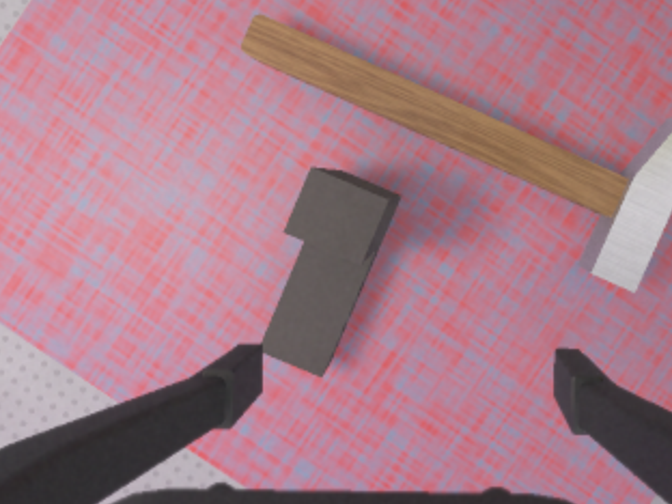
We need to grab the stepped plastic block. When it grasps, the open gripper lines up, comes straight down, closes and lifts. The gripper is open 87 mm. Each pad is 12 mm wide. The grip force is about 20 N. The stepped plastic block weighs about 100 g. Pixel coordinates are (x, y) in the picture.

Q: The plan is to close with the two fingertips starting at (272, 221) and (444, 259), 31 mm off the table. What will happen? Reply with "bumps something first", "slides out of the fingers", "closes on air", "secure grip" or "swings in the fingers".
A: secure grip
